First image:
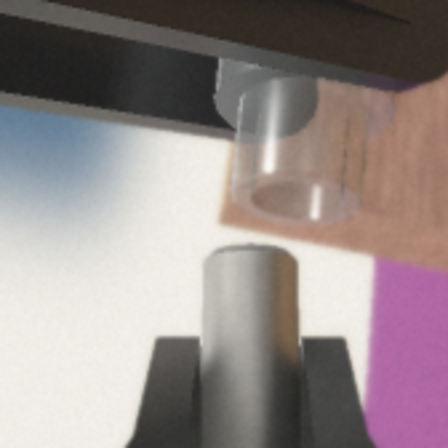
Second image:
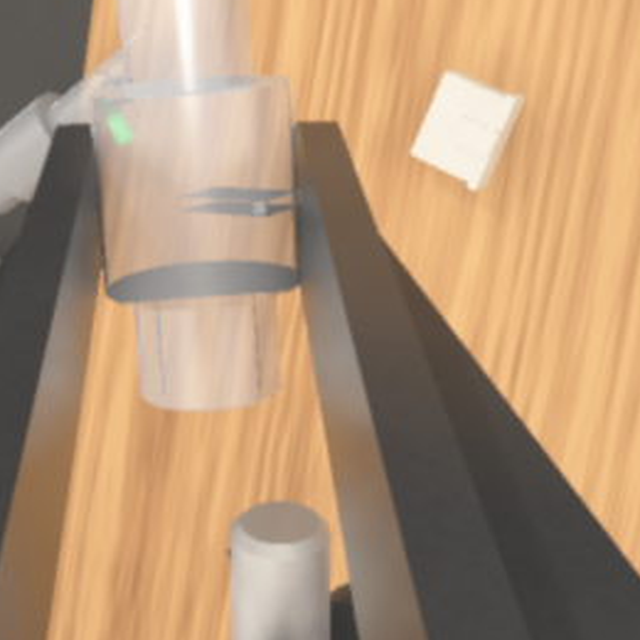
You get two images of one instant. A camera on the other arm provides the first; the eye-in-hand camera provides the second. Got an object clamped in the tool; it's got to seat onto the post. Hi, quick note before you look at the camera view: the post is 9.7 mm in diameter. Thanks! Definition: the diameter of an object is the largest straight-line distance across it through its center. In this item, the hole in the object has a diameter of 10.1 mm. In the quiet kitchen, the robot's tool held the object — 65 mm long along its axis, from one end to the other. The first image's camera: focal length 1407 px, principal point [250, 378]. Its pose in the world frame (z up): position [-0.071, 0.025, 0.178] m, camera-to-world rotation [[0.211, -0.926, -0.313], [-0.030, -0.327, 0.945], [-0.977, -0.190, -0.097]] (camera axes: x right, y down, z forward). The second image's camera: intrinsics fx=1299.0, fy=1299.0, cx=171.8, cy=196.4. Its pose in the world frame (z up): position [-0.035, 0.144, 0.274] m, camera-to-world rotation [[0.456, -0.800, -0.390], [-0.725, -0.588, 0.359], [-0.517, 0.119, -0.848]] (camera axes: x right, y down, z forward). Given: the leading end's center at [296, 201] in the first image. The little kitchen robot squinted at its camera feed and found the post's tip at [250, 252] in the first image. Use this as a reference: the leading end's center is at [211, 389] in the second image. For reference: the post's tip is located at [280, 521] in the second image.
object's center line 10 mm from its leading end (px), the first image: [303, 118]
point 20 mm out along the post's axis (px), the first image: [250, 62]
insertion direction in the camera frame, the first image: [0.00, 0.99, -0.16]
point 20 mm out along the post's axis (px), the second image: [278, 332]
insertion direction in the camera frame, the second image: [0.03, 0.95, 0.32]
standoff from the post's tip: 9 mm
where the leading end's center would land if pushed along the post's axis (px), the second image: [213, 464]
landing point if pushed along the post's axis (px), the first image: [296, 279]
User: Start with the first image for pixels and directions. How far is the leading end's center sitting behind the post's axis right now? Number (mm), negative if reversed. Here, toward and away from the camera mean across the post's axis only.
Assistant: +12
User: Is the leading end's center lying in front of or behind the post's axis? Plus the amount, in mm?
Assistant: 12 mm behind
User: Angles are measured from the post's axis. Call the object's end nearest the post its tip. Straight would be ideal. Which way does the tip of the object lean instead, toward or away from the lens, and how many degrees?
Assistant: Toward the lens, 7°
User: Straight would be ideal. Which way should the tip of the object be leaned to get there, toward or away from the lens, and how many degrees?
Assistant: Away from the lens, 7°
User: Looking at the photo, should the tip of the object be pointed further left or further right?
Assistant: It should be pointed further right.
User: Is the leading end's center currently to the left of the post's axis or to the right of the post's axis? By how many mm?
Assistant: 5 mm right
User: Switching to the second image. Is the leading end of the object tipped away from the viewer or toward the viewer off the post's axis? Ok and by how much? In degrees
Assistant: 8 deg toward
